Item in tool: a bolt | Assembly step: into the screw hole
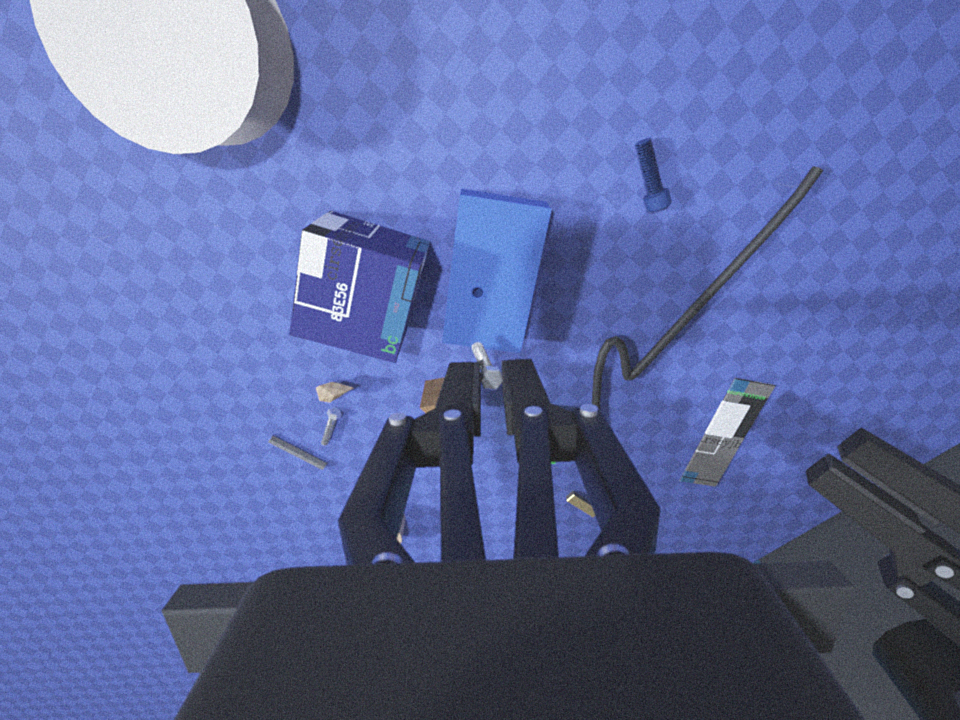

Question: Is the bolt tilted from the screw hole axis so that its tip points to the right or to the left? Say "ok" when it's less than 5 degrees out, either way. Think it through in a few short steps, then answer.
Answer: Tip at [477, 347]
20 mm back along its center line: [487, 369]
If it were straight, that would be at [477, 371]
The difference has a component of 9.9 px to the right
At about 2.65 px/mm, that's 9.9 / 2.65 = 3.7 mm
Its rear end leans asin(3.7 / 20) = 11° that way, so its tip points to the left
Answer: left
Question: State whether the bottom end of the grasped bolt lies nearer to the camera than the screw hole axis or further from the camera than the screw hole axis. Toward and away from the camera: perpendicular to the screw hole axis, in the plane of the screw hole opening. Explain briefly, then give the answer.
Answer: Tip at [477, 347], screw hole at [477, 293]
Gap along the axis ≈ 60.7 mm
Pushed straight in, it lands at [477, 295]
Its miss has a component of 2.2 px further from the camera
Scale that way ≈ 1.78 px/mm
Offset = 2.2 / 1.78 = 1.2 mm
Answer: further
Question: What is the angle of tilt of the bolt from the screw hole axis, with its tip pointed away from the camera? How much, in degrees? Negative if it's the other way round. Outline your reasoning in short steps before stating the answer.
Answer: Tip at [477, 347]
20 mm back along its center line: [487, 369]
If it were straight, that would be at [477, 371]
The difference has a component of 1.5 px nearer to the camera
At about 2.3 px/mm, that's 1.5 / 2.3 = 0.7 mm
Its rear end leans asin(0.7 / 20) = 2° that way, so its tip points further from the camera
Answer: 2
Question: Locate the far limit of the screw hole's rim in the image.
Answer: [477, 298]
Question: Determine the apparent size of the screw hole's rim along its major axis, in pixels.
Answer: 11
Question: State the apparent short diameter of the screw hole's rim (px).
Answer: 10
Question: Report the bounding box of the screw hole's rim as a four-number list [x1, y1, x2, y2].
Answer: [472, 287, 483, 298]
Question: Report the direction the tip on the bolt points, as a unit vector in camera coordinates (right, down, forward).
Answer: [-0.19, -0.44, 0.88]
